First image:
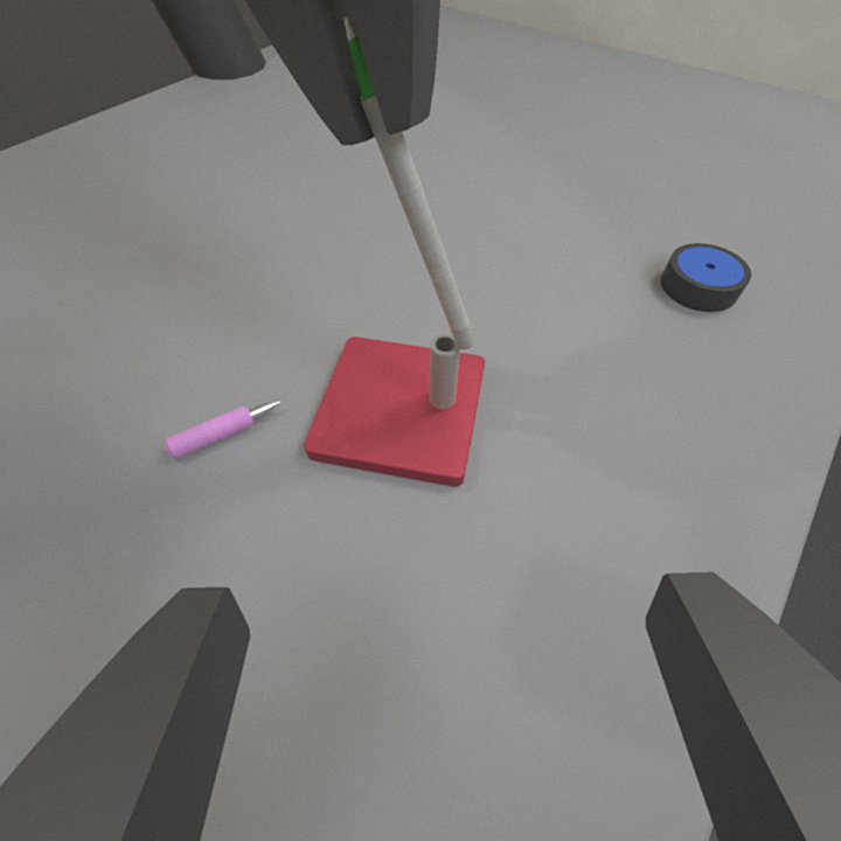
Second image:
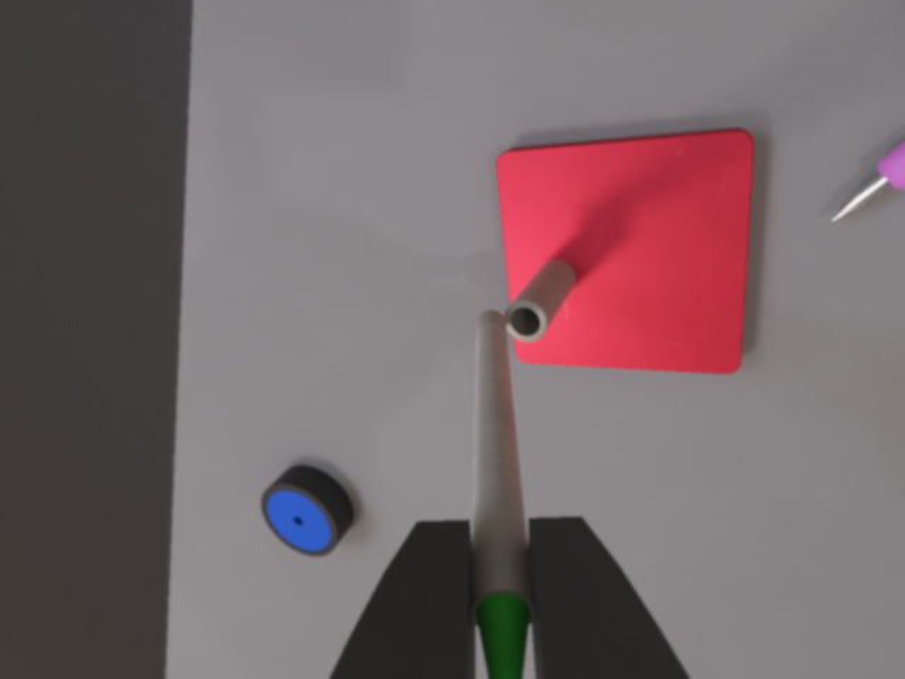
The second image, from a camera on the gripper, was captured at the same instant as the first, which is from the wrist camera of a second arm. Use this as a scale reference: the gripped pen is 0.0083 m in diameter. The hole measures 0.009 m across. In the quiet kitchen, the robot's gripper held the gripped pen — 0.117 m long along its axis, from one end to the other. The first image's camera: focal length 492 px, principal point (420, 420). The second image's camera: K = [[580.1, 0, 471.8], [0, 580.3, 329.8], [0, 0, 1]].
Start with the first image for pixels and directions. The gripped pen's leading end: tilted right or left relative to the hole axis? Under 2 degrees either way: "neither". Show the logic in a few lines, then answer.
Leading end at (466, 344)
50 mm back along its center line: (429, 243)
If it were straight, that would be at (477, 242)
The difference has a component of 48.6 px left
At about 2.84 px/mm, that's 48.6 / 2.84 = 17.1 mm
Its back end leans asin(17.1 / 50) = 20° that way, so its leading end points right
=> right
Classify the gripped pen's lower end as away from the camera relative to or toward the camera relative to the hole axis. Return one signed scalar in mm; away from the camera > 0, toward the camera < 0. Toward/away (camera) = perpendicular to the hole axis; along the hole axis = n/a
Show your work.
The first image: leading end at (466, 344), hole at (445, 344)
The second image: leading end at (490, 322), hole at (525, 321)
Let g be the gap along the axis, d the offset away from the first image's camera, and s the offset to the right in the first image
s ≈ 9.3 mm
In the first image it looks 0.4 mm out along the axis: 0.7 g + 0.71 d - 0.02 s = 0.4
In the second image it looks -8.0 mm across the axis (right is positive): 0.69 d - 0.72 s = -8.0
Solving: g = 2.8 mm, d = -1.9 mm
=> -1.9
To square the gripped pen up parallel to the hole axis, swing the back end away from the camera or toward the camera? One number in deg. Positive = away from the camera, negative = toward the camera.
-3
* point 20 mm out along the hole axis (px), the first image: (447, 309)
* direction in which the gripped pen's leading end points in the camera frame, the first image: [0.34, 0.61, 0.71]
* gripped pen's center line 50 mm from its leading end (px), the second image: (494, 414)
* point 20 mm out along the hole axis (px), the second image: (503, 352)
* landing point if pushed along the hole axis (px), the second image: (493, 318)
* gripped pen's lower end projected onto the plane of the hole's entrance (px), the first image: (466, 348)
